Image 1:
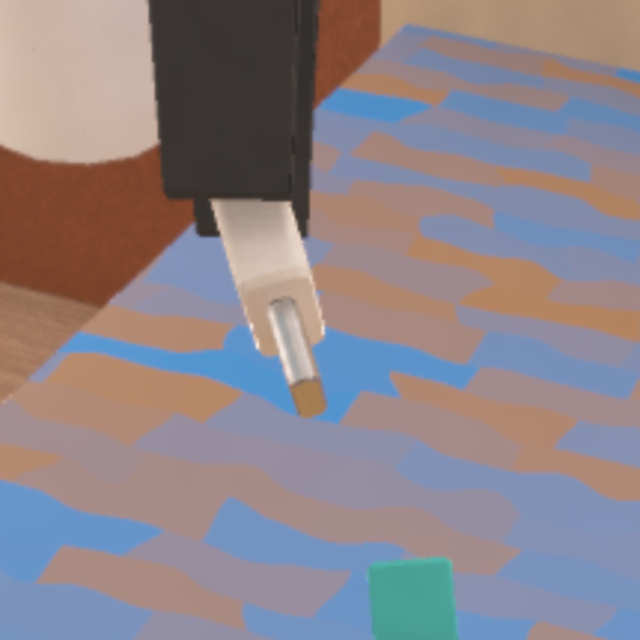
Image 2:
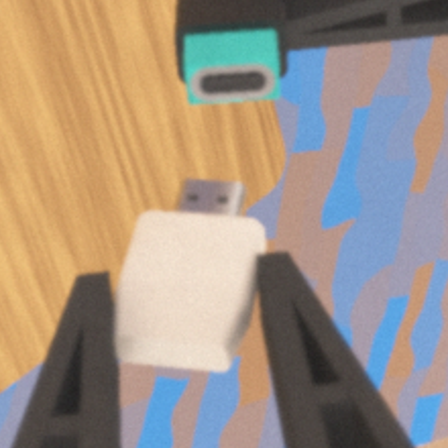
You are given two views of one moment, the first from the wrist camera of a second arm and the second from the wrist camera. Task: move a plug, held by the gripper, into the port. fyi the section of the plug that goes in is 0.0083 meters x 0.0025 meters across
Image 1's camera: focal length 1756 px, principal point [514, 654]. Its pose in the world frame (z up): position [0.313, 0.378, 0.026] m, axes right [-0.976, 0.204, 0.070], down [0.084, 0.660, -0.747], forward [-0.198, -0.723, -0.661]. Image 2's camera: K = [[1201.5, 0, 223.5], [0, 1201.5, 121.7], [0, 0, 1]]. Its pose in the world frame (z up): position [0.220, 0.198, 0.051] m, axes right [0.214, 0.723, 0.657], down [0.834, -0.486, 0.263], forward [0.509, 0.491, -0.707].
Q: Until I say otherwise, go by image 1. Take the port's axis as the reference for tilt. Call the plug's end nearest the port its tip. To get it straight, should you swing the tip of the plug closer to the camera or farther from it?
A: farther
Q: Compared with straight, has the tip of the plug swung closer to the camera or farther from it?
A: closer
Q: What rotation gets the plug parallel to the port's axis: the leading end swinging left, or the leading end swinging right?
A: left
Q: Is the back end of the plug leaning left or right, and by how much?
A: Left, 12°
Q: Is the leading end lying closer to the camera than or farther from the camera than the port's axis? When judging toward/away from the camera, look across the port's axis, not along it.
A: farther
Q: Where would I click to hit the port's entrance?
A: [409, 562]
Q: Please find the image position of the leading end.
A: [309, 400]
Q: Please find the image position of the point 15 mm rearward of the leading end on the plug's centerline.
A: [257, 226]
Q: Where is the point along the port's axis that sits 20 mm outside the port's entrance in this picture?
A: [387, 299]
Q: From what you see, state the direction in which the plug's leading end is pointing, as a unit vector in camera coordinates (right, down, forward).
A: [0.30, 0.94, -0.18]
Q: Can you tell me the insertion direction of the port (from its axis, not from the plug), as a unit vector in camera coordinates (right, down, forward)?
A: [0.08, 1.00, 0.01]
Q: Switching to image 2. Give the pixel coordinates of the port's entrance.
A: [232, 82]
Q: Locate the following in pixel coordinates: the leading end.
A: [213, 185]
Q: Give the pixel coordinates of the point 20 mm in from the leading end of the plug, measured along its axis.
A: [180, 318]
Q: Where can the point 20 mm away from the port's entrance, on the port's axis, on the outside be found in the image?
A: [235, 169]
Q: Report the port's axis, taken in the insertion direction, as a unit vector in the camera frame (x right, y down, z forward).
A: [-0.01, -0.52, 0.85]
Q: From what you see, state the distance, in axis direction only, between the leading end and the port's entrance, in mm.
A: 13.3 mm
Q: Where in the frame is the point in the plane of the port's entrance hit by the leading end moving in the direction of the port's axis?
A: [213, 128]
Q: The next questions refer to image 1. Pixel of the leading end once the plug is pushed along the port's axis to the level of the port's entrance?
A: [324, 571]
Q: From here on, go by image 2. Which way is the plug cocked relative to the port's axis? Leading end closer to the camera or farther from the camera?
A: closer
